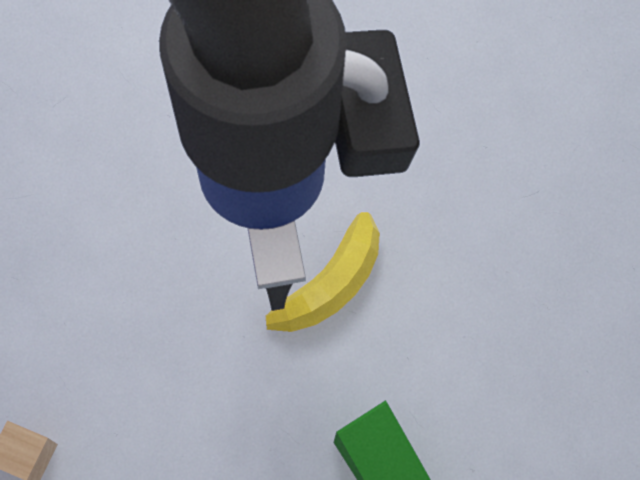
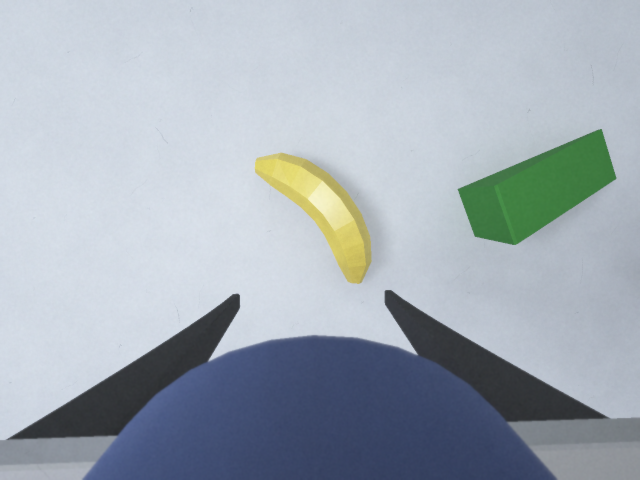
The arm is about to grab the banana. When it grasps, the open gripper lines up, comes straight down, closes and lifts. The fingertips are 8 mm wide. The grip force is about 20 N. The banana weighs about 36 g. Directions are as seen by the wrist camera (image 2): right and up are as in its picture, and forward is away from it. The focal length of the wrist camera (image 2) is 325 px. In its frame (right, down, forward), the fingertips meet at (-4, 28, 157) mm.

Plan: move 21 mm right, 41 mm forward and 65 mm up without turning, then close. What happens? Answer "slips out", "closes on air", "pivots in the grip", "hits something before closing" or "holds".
hits something before closing
